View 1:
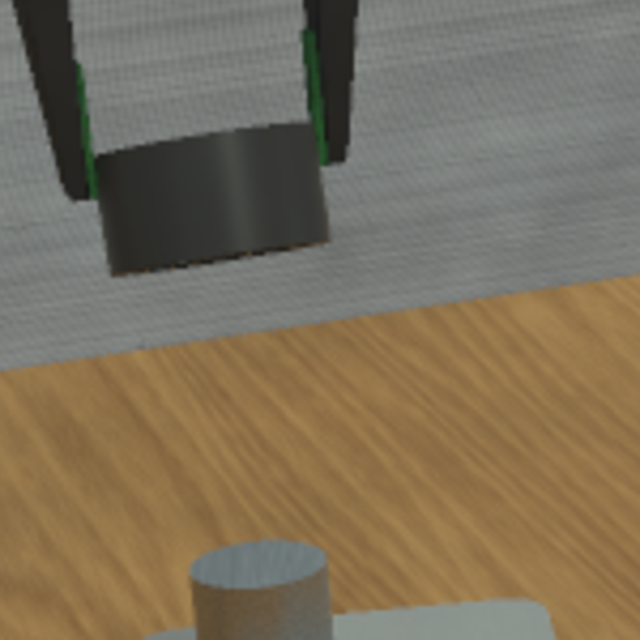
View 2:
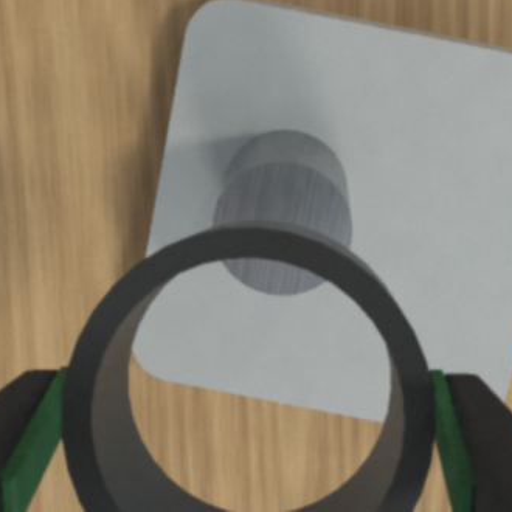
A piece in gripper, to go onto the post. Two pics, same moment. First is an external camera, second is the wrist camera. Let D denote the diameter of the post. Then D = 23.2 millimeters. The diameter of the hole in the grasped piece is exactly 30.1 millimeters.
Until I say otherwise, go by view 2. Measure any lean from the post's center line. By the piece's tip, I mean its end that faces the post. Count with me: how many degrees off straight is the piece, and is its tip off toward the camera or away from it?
16.3 degrees, away from the camera.

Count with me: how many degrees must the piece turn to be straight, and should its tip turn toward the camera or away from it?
16.3 degrees, toward the camera.

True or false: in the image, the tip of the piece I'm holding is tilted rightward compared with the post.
True

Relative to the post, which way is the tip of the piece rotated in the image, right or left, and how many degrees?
Right, 2.1 degrees
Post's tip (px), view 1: [257, 564]
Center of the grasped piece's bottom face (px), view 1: [220, 259]
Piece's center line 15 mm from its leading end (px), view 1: [205, 164]
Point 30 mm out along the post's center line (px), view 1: [241, 390]
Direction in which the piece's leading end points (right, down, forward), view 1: [0.16, 0.97, 0.18]
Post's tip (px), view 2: [282, 229]
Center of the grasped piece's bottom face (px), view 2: [258, 378]
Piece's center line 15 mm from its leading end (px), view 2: [249, 407]
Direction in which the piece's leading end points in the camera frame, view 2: [0.04, 0.09, 1.00]
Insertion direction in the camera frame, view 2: [0.03, -0.20, 0.98]
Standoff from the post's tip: 51.8 mm
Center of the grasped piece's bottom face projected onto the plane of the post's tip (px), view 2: [274, 229]
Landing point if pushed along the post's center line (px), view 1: [250, 565]

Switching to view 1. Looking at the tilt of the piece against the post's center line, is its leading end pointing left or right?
Right

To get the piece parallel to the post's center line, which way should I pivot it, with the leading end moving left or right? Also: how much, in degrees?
Left, 3.5°

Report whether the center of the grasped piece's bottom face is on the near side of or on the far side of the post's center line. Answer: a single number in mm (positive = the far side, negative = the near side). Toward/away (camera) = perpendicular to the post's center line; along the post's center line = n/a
-0.2
